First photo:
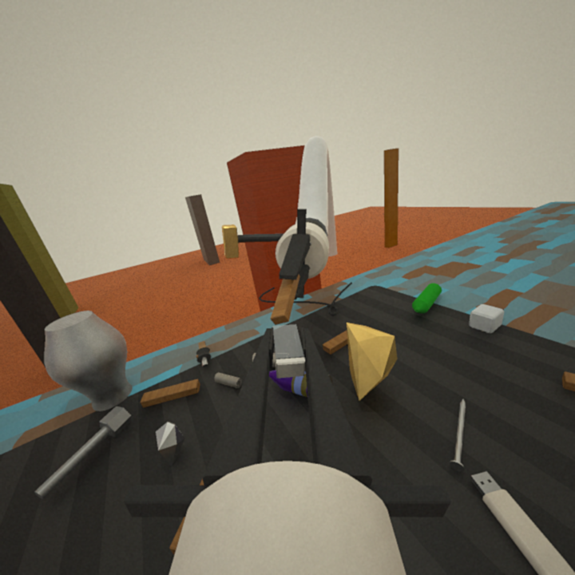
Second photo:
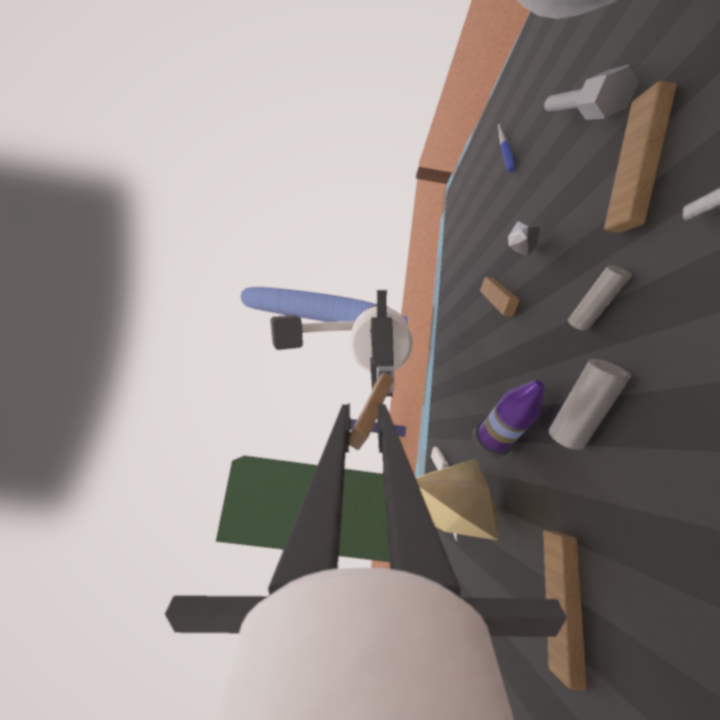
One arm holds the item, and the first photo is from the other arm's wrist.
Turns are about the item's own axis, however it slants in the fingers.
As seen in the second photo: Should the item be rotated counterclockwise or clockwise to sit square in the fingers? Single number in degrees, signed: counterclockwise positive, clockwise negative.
27

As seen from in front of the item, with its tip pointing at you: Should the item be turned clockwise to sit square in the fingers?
Yes
